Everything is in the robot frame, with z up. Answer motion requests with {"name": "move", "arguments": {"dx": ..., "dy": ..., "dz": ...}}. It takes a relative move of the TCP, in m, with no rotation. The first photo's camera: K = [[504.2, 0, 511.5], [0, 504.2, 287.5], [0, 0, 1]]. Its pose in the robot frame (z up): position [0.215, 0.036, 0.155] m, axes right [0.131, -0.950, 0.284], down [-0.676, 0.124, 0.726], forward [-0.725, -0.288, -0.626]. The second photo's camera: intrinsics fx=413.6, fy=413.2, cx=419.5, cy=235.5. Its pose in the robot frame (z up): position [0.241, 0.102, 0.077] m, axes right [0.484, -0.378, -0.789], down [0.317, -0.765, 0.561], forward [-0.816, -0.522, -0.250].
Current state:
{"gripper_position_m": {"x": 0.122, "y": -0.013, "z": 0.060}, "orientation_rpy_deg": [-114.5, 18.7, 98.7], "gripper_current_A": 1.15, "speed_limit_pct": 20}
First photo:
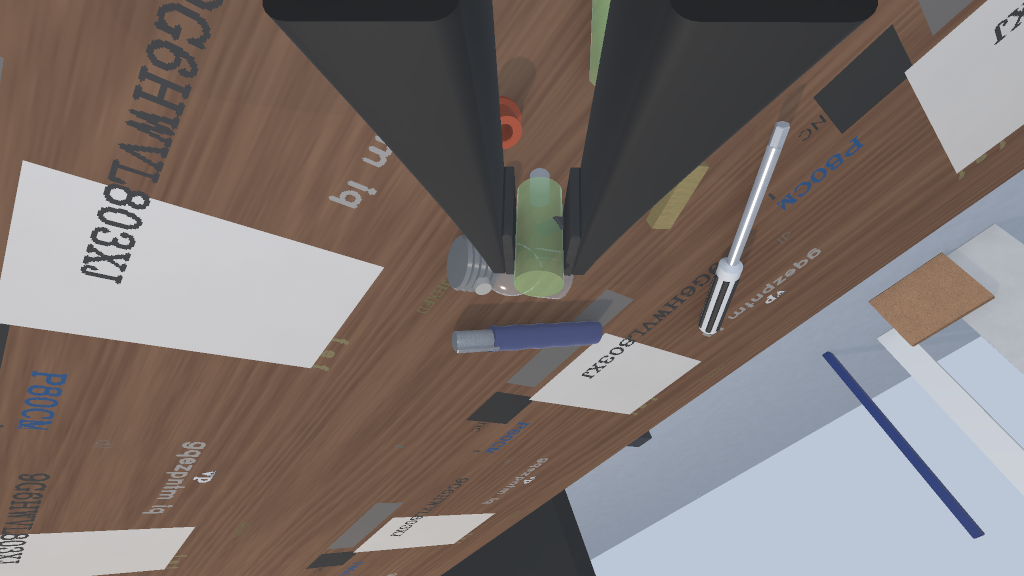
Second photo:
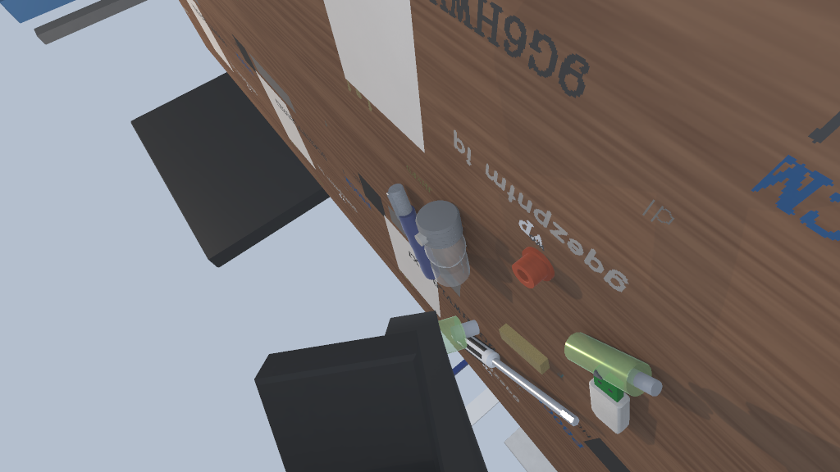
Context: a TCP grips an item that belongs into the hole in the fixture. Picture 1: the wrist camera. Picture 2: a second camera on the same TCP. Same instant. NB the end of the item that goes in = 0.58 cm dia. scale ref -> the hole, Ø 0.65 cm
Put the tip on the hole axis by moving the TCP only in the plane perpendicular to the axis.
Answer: {"name": "move", "arguments": {"dx": -0.004, "dy": 0.002, "dz": 0.000}}

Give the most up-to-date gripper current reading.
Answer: 1.15 A
